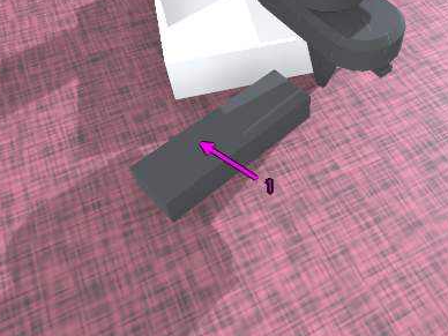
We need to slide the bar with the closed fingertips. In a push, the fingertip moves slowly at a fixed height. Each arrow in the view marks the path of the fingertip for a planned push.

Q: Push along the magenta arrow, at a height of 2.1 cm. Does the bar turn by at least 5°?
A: Yes.
